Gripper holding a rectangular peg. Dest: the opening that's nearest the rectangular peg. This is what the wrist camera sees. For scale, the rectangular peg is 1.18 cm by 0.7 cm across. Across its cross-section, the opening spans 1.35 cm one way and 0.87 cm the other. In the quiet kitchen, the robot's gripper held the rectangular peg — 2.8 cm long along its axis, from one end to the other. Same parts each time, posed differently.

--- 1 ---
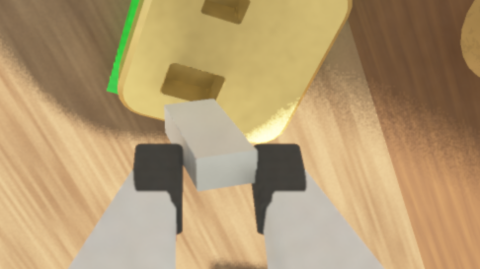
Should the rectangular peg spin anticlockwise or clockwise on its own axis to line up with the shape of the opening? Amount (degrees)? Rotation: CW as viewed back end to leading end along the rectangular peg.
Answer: 19 degrees clockwise
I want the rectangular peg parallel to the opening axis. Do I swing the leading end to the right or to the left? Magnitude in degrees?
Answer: 12 degrees right
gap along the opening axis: 7.3 mm

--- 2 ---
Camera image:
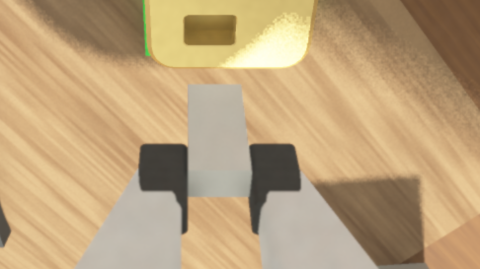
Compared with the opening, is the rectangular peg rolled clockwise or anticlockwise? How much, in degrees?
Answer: 0 degrees
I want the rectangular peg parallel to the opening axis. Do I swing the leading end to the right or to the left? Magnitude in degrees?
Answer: 0 degrees
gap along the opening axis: 29.2 mm

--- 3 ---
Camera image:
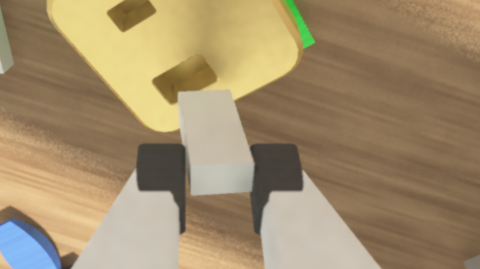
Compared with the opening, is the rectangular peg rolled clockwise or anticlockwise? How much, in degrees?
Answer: 33 degrees clockwise
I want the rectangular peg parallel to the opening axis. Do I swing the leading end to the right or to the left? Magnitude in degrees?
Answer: 6 degrees right
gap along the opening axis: 6.5 mm
